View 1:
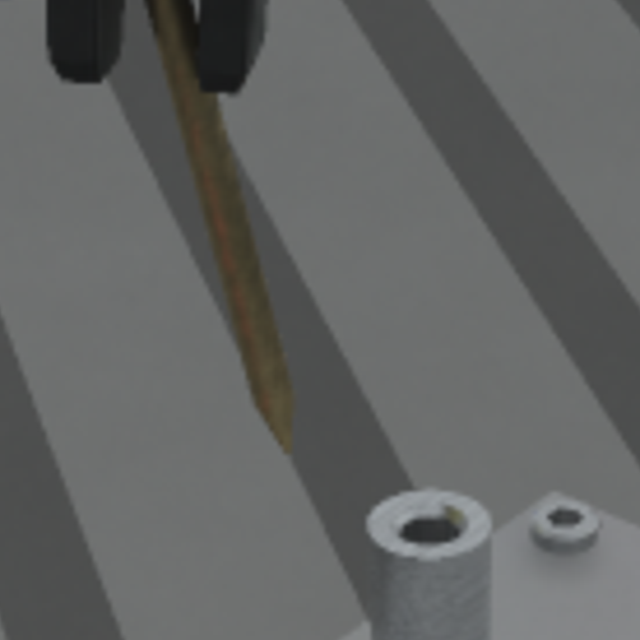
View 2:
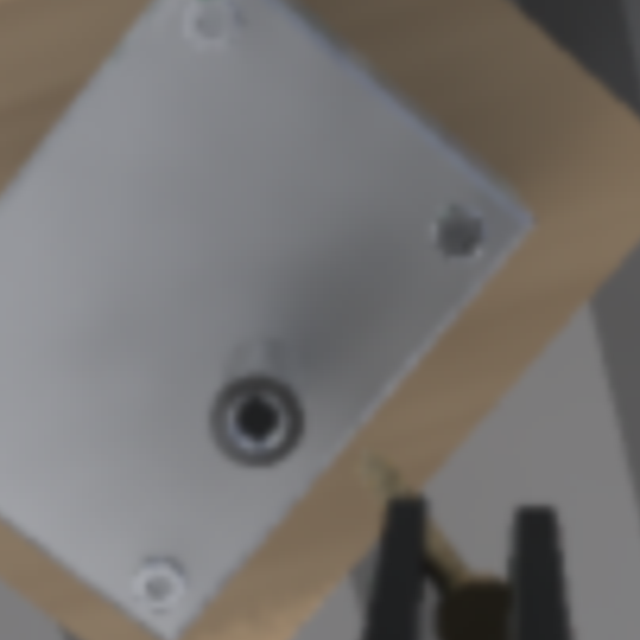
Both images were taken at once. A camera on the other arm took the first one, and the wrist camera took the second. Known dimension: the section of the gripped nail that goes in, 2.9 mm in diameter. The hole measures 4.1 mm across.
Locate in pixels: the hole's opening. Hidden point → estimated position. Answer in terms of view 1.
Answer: (429, 523)
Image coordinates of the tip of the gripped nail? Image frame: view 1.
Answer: (288, 452)
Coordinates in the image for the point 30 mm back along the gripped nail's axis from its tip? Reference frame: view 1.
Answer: (182, 50)
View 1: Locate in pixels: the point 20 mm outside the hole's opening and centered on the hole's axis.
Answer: (426, 266)
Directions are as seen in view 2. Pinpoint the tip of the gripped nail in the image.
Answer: (364, 452)
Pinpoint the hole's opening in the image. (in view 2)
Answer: (256, 421)
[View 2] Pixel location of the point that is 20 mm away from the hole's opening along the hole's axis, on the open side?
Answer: (246, 489)
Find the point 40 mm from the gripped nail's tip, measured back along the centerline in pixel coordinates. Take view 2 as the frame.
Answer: (480, 620)
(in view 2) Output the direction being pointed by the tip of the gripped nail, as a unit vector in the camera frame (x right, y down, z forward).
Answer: [-0.22, -0.30, 0.93]
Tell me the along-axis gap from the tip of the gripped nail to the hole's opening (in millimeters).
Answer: 5.1 mm
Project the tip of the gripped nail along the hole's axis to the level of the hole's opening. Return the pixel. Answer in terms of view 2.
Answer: (363, 436)
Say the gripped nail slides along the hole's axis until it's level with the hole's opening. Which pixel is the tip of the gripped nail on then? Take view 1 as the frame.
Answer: (291, 514)
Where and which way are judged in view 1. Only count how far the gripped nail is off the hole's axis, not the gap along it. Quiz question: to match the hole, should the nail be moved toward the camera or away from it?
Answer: Toward it
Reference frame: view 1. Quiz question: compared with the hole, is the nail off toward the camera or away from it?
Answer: Away from it
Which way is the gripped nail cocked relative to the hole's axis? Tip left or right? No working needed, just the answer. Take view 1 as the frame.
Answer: right
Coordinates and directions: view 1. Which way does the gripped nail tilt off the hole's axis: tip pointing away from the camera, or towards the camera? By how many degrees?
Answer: 0 degrees
